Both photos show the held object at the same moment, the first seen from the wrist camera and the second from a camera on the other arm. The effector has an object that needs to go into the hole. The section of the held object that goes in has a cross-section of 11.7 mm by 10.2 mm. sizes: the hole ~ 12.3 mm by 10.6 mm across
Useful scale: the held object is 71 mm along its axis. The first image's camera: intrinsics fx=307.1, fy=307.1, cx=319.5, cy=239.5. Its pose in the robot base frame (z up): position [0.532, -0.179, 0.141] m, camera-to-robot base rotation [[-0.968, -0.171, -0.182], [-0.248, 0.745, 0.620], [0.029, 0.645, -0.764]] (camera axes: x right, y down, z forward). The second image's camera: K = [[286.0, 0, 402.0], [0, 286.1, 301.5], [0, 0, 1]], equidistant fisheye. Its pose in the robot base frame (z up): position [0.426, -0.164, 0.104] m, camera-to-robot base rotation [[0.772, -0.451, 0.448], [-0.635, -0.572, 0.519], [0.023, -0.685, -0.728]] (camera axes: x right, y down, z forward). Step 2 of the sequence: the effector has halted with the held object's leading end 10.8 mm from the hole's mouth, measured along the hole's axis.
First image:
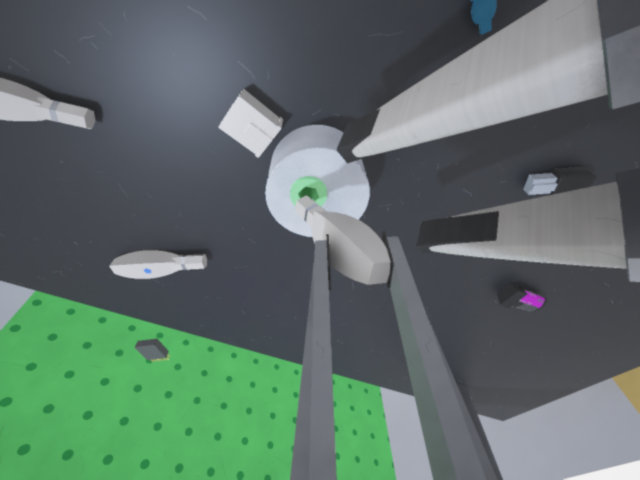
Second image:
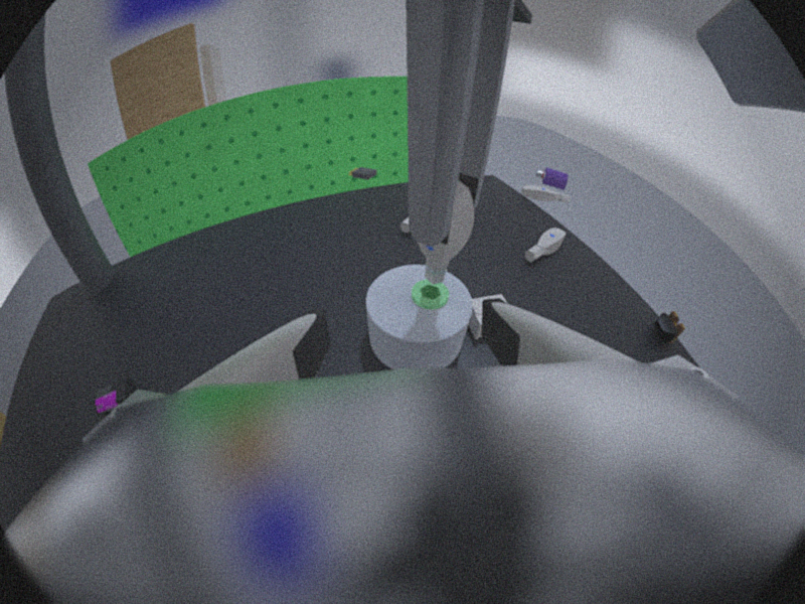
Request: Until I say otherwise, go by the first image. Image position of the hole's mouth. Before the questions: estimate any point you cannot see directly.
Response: (308, 195)

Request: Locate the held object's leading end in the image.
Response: (304, 205)

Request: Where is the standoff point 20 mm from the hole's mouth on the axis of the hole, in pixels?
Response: (308, 216)

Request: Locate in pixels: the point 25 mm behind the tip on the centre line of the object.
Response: (323, 223)

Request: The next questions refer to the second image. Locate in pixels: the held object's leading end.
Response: (435, 275)

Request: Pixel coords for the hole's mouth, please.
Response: (430, 291)

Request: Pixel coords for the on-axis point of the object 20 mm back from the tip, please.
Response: (438, 258)

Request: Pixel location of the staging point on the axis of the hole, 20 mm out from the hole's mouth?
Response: (434, 263)

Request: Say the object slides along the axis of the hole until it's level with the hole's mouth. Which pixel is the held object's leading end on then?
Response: (433, 289)

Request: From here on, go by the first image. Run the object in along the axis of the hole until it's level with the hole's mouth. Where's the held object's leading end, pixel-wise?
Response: (304, 194)

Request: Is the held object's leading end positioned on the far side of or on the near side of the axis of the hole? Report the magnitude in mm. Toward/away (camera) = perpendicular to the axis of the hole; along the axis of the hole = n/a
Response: near side, 0.3 mm

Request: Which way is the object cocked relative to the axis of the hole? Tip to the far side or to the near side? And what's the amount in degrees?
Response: far side, 14°

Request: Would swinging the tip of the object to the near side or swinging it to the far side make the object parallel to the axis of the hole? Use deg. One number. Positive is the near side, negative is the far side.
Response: 14

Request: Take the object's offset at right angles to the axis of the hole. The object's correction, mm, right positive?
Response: 2.2 mm

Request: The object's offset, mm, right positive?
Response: -2.2 mm
